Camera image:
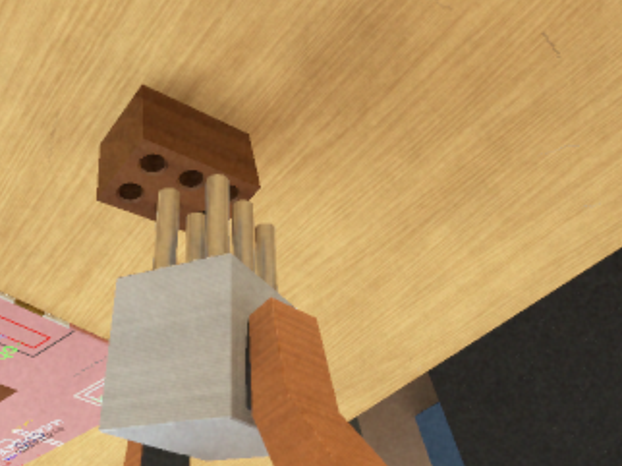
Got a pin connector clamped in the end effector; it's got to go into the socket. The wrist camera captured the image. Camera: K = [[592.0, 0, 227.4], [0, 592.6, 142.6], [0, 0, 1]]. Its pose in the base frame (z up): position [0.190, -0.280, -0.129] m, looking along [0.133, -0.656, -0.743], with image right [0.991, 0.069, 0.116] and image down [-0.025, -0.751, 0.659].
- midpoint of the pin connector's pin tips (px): [219, 211]
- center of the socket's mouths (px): [179, 194]
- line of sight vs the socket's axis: 46.3°
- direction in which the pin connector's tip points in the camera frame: [0.00, -0.81, 0.58]
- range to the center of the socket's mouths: 16.5 cm
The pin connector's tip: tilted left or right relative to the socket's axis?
right
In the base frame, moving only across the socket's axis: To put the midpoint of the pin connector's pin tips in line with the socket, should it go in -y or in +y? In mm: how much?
18 mm -y
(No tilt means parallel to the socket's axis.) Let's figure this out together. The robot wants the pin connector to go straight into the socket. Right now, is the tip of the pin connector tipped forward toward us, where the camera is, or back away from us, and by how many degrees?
Forward toward us, 12.5 degrees.
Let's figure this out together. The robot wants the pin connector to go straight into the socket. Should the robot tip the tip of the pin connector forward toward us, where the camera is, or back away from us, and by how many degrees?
Back away from us, 12.5 degrees.
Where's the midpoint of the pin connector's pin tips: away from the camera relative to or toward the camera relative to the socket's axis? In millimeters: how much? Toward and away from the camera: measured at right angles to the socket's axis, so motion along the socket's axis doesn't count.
17 mm toward
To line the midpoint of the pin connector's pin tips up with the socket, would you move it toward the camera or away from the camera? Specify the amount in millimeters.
17 mm away
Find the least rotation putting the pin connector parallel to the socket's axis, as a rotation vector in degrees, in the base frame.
[-13, 6, 0]
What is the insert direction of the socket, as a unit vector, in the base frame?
[0.00, 0.00, -1.00]
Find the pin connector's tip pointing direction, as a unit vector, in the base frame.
[0.10, 0.23, -0.97]
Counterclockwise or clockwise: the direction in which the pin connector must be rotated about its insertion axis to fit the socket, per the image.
counterclockwise
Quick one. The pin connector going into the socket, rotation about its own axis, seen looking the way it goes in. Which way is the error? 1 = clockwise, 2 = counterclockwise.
1
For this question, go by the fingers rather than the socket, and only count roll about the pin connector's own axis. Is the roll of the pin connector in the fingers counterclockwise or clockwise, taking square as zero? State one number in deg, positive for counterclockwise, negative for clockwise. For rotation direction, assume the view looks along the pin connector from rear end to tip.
-26.5
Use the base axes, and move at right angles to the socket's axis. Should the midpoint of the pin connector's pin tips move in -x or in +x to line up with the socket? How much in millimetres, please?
8 mm -x
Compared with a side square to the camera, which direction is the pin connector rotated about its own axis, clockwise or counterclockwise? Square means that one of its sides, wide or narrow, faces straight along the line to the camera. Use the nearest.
counterclockwise
